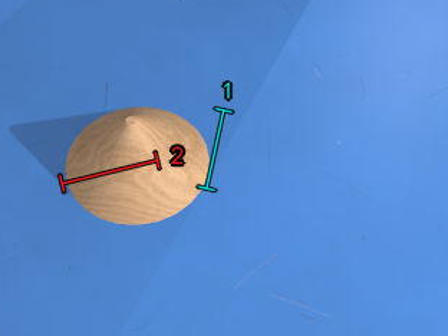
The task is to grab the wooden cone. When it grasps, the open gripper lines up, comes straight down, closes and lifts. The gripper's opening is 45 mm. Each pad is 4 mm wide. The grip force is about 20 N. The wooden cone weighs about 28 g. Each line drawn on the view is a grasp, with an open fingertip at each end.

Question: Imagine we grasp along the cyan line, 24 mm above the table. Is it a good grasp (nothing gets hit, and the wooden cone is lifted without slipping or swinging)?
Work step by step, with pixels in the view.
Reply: Open fingertips: (206, 188) and (223, 110)
Way in: clear.
Between the pads: nothing. They close 25 mm to the side of it.
Answer: No.
